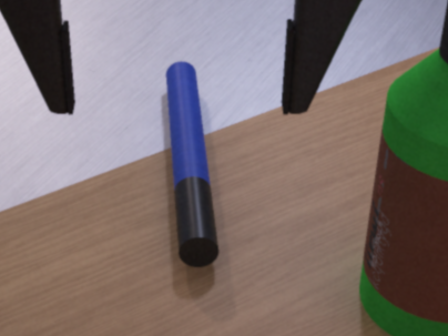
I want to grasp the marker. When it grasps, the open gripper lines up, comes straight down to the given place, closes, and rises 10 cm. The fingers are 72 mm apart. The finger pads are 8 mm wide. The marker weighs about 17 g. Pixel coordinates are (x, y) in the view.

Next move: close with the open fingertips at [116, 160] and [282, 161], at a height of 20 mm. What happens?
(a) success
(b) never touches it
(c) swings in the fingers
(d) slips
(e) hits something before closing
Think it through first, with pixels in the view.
Way in: clear.
Between the pads: nothing. They close 4 mm short of it.
Answer: b
